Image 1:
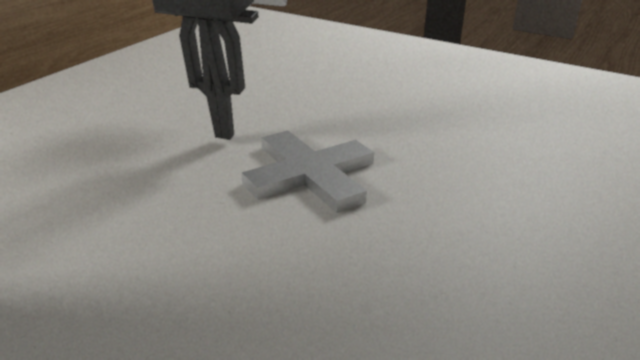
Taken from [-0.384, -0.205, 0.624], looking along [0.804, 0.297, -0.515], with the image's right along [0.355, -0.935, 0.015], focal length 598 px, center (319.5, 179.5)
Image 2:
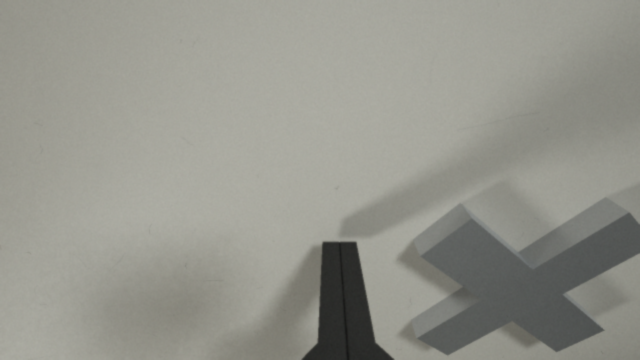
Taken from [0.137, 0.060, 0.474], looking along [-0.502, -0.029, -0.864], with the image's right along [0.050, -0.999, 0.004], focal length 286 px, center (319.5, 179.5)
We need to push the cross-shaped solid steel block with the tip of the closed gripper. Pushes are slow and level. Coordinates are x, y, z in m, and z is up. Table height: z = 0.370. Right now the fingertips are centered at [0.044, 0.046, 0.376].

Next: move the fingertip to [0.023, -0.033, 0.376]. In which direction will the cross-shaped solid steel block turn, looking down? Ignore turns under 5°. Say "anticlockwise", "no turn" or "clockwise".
clockwise

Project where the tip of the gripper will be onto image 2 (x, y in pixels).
[490, 284]

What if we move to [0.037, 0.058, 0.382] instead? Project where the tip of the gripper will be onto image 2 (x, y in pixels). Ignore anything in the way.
[312, 267]

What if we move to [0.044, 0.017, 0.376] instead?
[400, 250]

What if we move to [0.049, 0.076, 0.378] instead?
[272, 240]

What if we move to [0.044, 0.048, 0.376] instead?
[333, 248]

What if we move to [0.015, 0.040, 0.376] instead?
[344, 290]
